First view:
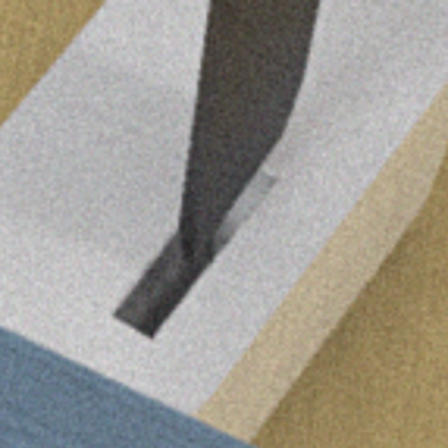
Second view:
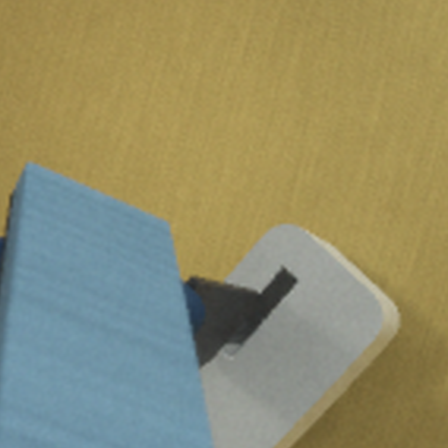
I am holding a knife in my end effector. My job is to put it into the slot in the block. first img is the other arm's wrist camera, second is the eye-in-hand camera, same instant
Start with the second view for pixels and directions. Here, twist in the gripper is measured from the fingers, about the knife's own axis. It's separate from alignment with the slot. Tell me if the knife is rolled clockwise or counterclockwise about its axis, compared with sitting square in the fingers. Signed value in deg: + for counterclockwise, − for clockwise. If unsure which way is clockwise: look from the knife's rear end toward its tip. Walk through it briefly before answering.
Across its tip, its midline runs from (209, 359) to (261, 298)
Square in the fingers, that would run from (210, 360) to (259, 297)
So it's rolled about 3° clockwise
Final answer: -3

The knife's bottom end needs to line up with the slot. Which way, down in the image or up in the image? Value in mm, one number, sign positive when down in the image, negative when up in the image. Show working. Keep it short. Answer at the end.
Tip at (235, 329), slot at (256, 313)
Gap along the axis ≈ 2.0 mm
Pushed straight in, it lands at (237, 329)
Its miss has a component of 17.8 px down in the image
Scale that way ≈ 3.85 px/mm
Offset = 17.8 / 3.85 = 4.6 mm
Final answer: -4.6

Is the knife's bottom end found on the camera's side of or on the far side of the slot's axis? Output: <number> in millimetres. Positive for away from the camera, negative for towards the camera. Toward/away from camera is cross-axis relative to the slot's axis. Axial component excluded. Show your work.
The second view: tip at (235, 329), slot at (256, 313)
The first view: tip at (233, 197), slot at (195, 243)
Let g be the gap along the axis, d the offset away from the second view's camera, and s the offset downward in the second view
s ≈ 4.6 mm
In the second view it looks 4.9 mm out along the axis: 0.28 g + 0.96 d - 0.04 s = 4.9
In the first view it looks 5.9 mm out along the axis: 0.6 g + 0.24 d + 0.76 s = 5.9
Solving: g = 2.1 mm, d = 4.7 mm
Final answer: 4.7

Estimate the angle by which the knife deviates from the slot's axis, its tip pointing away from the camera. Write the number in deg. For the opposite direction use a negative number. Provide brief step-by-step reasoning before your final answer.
If it were straight, the knife would be seen about 17° from end-on
It's seen about 14° from end-on
Its rear end leans 17 - 14 = 3° towards the camera, so its tip points away from the camera
Final answer: 3

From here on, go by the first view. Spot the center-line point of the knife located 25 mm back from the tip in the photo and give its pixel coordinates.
(260, 43)

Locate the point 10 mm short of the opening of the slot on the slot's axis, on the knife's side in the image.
(208, 187)

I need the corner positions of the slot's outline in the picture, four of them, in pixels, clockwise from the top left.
(237, 152), (276, 175), (152, 337), (111, 313)

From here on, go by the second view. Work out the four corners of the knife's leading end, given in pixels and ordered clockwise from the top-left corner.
(259, 297), (262, 300), (211, 361), (208, 358)

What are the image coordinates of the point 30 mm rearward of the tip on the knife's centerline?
(202, 328)

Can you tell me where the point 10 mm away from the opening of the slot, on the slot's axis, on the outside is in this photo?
(245, 312)

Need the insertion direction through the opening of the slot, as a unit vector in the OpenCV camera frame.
[0.47, 0.04, 0.88]

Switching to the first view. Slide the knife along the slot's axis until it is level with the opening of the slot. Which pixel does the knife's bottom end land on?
(230, 208)
